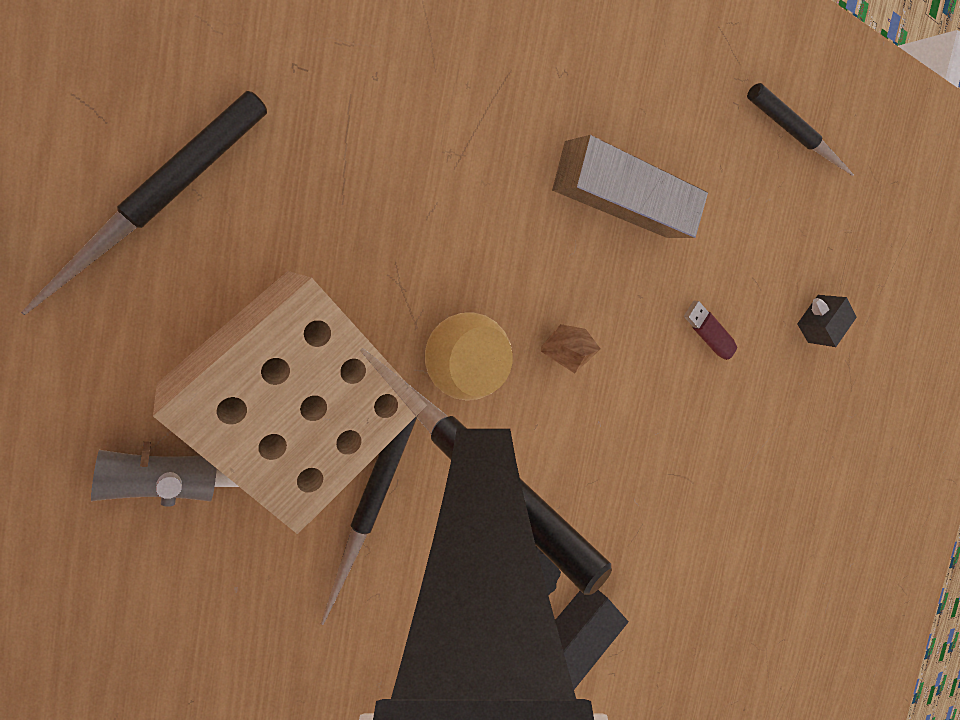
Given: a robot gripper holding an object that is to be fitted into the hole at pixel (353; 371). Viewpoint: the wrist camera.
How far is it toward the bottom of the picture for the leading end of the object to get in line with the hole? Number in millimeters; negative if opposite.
9

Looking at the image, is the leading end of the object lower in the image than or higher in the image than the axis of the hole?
higher

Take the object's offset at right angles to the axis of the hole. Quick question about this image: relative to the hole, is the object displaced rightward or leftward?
It's displaced rightward.

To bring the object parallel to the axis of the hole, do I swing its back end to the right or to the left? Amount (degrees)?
left, 16°

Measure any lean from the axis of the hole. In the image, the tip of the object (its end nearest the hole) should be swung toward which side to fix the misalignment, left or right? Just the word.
right

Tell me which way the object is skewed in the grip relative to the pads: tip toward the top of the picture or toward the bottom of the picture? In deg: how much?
up, 13°

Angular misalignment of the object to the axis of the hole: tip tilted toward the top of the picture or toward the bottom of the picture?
up

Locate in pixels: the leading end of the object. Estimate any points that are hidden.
[361, 349]

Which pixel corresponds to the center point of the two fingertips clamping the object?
[483, 467]

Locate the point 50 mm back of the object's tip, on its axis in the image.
[447, 433]

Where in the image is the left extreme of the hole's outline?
[340, 372]

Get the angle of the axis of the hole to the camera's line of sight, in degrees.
19°

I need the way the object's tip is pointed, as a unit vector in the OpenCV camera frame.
[-0.65, -0.52, 0.55]

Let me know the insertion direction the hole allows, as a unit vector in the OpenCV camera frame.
[-0.46, -0.17, 0.87]

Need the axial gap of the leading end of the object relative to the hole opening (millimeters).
5 mm

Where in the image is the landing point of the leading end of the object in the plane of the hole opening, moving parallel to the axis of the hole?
[358, 347]

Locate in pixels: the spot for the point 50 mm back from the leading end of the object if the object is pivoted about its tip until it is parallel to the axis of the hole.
[411, 378]

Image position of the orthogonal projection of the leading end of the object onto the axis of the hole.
[356, 373]
